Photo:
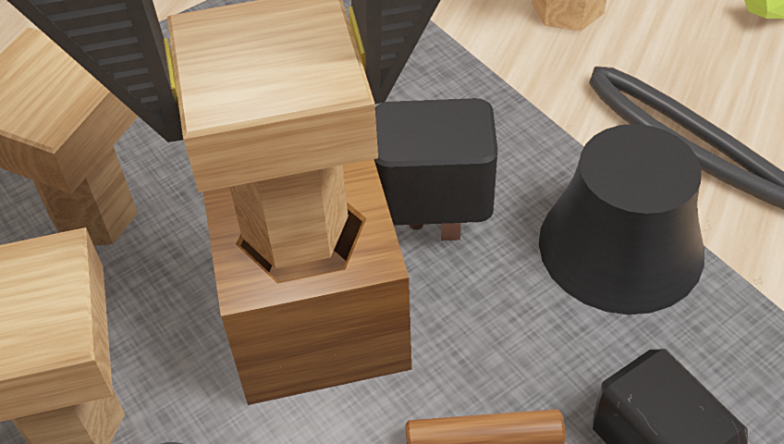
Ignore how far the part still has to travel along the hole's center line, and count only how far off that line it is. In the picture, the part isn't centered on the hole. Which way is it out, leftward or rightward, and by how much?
Leftward, 1.5 mm
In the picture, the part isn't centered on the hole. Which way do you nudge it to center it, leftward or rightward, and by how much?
Rightward, 1.5 mm
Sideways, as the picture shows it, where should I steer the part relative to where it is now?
Further right
